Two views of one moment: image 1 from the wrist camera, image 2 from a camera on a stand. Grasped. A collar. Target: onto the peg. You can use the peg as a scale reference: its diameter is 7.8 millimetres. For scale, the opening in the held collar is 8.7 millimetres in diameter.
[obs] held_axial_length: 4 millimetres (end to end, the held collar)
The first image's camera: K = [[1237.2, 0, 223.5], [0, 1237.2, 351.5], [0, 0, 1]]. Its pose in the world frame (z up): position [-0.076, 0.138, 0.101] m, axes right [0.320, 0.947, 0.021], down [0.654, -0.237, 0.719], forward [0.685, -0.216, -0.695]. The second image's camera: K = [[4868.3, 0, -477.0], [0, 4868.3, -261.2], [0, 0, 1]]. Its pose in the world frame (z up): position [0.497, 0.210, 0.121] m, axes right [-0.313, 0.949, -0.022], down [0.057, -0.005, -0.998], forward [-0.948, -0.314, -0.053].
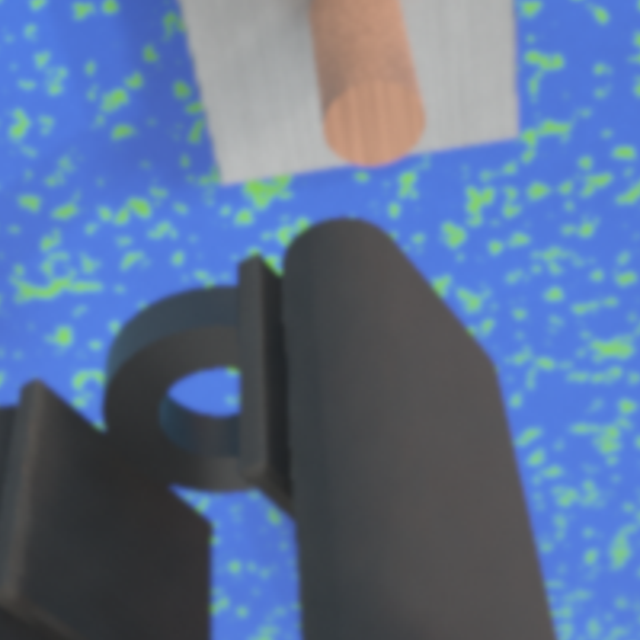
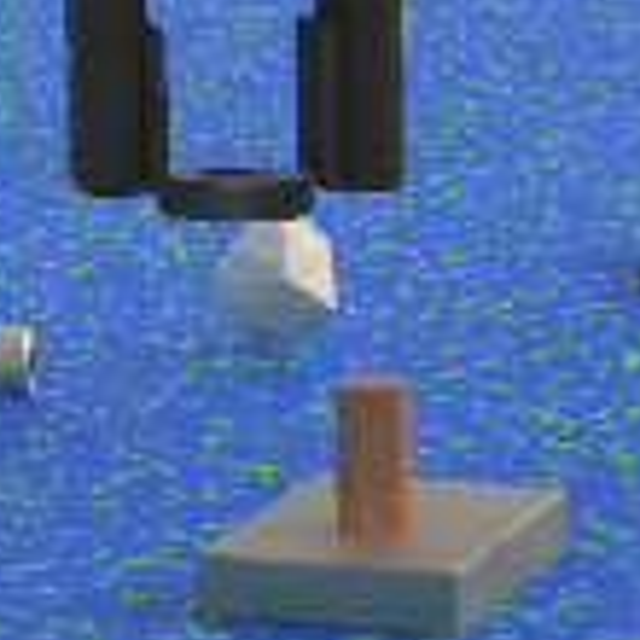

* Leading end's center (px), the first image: (222, 371)
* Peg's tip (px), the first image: (374, 125)
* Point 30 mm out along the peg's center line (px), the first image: (428, 424)
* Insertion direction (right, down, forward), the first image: [-0.02, -0.72, 0.70]
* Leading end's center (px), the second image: (234, 213)
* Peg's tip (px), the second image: (371, 381)
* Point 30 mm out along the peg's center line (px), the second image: (367, 101)
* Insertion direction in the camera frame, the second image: [0.02, 1.00, 0.05]
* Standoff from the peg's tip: 18.2 mm
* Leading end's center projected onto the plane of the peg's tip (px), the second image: (236, 382)
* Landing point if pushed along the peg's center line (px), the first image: (217, 206)
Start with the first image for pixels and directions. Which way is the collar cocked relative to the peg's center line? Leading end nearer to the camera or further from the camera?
Further
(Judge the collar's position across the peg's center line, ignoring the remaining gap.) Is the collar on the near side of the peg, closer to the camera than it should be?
No
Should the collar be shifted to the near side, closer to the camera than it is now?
Yes
